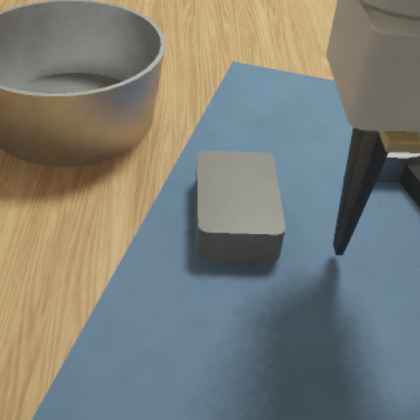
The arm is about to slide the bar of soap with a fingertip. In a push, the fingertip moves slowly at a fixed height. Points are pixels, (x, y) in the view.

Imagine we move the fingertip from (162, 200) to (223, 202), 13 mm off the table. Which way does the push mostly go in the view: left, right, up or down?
right

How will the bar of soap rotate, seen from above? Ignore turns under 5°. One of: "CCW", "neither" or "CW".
neither
